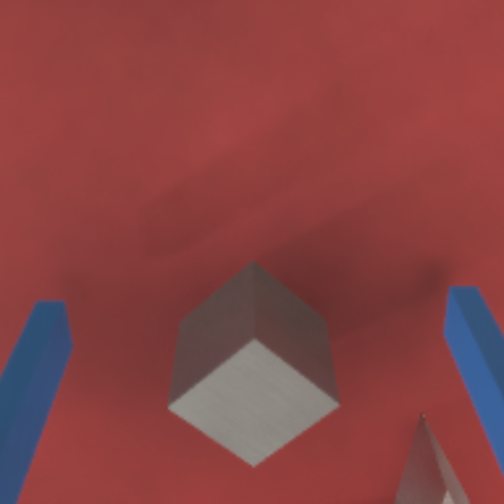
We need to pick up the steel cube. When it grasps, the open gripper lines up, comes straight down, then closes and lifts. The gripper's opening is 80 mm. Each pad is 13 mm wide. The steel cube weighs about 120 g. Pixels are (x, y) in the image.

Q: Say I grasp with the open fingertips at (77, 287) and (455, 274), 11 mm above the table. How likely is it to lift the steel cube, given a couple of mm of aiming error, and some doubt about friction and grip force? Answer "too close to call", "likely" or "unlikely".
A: unlikely
